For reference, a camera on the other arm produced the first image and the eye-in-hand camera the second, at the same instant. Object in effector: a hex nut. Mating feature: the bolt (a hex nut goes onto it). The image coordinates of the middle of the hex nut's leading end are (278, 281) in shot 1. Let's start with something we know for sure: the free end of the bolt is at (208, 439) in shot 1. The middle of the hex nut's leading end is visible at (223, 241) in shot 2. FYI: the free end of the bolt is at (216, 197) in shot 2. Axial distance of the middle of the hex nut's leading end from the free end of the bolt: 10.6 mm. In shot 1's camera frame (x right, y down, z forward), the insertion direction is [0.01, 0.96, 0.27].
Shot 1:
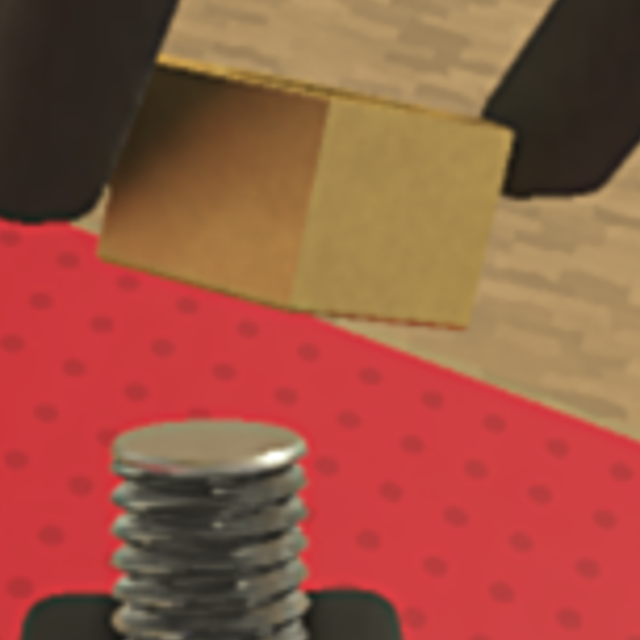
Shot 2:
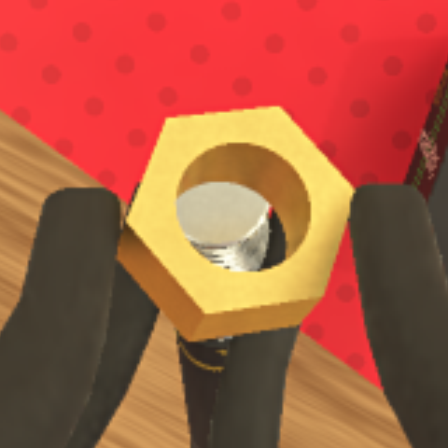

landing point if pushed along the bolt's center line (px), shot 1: (279, 473)
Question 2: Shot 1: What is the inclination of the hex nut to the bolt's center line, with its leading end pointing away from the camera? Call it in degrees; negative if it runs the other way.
0
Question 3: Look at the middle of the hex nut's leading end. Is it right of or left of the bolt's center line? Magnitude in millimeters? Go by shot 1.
right, 4.0 mm
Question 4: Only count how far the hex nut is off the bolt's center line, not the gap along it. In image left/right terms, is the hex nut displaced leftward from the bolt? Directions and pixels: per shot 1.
No
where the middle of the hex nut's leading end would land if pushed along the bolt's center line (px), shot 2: (225, 279)
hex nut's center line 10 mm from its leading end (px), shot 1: (316, 93)
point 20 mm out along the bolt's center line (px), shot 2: (213, 110)
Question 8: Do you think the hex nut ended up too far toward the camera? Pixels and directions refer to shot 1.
Yes
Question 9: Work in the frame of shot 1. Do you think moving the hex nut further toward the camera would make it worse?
Yes
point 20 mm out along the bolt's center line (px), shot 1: (202, 93)
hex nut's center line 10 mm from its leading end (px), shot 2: (243, 206)
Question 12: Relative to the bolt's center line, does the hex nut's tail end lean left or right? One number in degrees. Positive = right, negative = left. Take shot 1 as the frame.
+12
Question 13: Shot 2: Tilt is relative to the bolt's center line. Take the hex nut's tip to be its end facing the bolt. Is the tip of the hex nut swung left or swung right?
It's swung left.
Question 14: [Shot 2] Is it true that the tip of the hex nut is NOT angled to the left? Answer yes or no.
no
